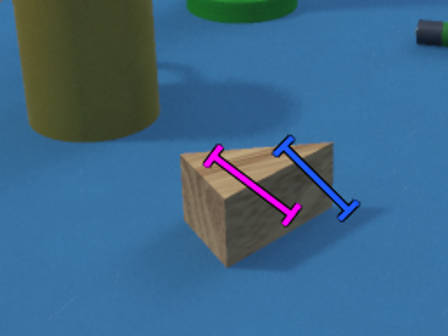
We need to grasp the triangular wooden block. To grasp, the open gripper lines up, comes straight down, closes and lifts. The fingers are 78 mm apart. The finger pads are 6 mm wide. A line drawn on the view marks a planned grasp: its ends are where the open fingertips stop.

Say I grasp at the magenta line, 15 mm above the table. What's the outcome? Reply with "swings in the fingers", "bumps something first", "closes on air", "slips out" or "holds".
holds
